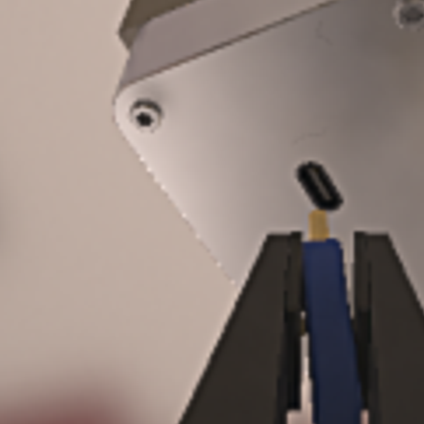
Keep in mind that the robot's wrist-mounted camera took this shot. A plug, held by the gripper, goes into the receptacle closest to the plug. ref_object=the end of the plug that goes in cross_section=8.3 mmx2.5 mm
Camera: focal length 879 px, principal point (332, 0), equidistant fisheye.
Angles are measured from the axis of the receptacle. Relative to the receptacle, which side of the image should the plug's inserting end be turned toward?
Right
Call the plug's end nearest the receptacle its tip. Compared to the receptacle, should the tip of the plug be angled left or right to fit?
Right.
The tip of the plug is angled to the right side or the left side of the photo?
It is angled to the left side.
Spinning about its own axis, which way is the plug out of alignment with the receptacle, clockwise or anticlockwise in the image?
It's out clockwise.
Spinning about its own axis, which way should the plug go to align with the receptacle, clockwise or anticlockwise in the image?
It should go anticlockwise.
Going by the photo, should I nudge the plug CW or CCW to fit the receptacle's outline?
Nudge it 25° CCW.
